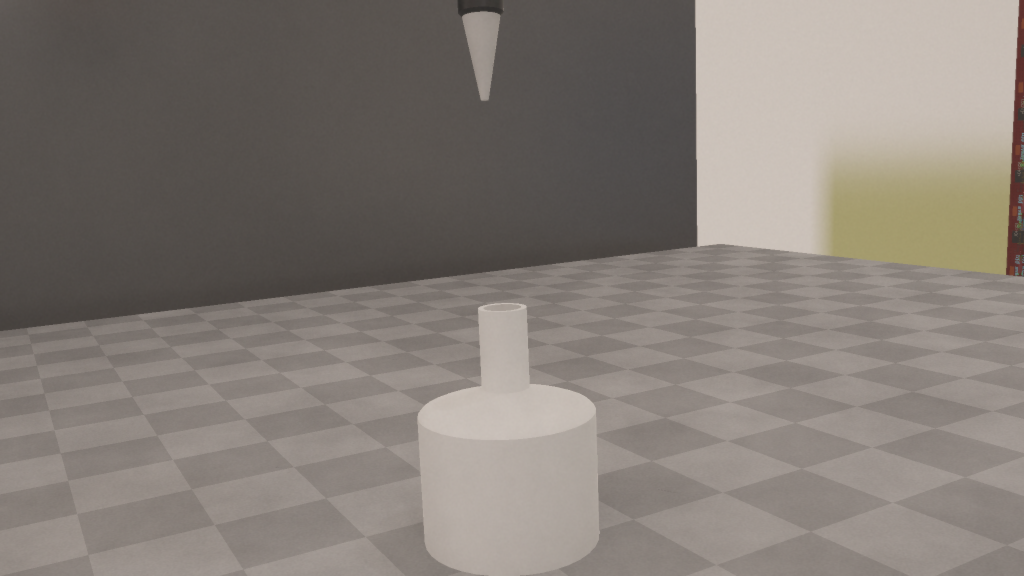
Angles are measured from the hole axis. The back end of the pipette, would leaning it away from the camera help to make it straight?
No
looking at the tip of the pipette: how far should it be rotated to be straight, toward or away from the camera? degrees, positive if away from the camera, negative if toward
+6°
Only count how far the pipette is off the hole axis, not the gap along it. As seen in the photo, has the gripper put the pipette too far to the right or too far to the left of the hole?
It has put it too far to the left.
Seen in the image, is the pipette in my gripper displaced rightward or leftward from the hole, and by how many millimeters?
Leftward, 2 mm
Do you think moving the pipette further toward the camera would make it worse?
Yes
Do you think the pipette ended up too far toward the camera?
Yes
